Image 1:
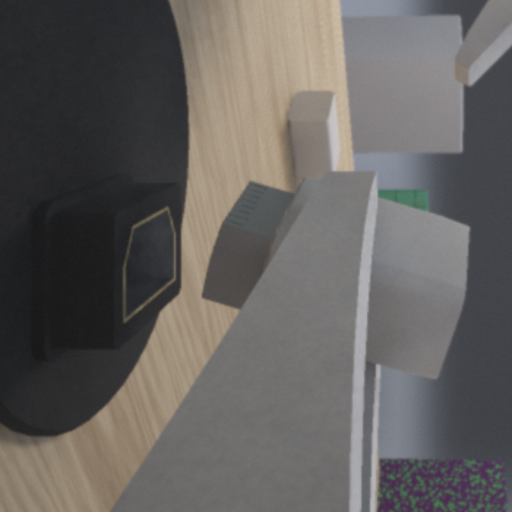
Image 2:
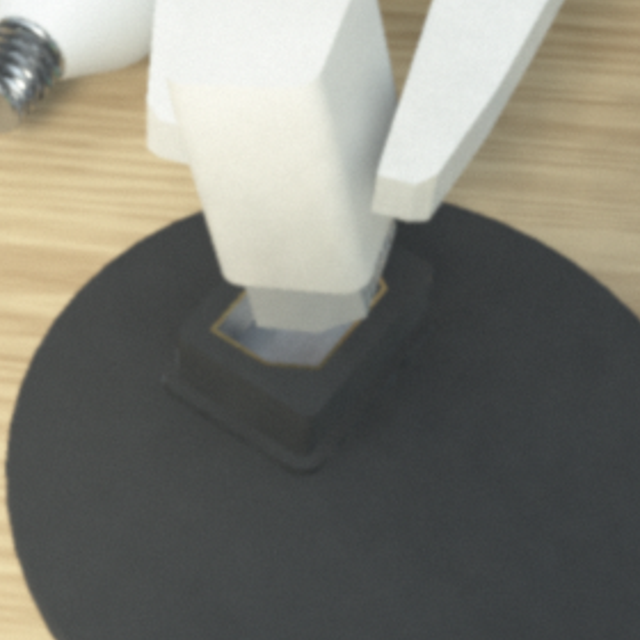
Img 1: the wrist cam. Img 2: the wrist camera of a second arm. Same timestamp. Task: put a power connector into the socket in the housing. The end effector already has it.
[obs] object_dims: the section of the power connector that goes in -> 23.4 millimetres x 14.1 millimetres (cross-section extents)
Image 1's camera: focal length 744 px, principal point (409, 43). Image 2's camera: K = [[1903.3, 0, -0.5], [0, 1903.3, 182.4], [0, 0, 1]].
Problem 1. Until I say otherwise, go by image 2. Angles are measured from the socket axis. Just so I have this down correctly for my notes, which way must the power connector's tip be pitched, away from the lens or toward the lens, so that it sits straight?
Away
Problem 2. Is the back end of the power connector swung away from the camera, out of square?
Yes
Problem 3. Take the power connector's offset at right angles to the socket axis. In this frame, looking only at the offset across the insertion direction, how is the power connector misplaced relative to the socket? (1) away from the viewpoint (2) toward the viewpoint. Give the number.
2
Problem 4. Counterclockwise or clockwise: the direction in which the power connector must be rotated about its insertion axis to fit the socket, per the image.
clockwise
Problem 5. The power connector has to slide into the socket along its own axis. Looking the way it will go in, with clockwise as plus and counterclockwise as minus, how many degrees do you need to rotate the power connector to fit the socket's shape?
+19°
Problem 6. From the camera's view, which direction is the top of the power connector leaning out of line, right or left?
Left
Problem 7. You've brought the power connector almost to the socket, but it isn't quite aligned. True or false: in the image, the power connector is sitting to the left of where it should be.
False
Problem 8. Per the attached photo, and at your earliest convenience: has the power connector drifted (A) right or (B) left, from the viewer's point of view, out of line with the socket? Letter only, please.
A
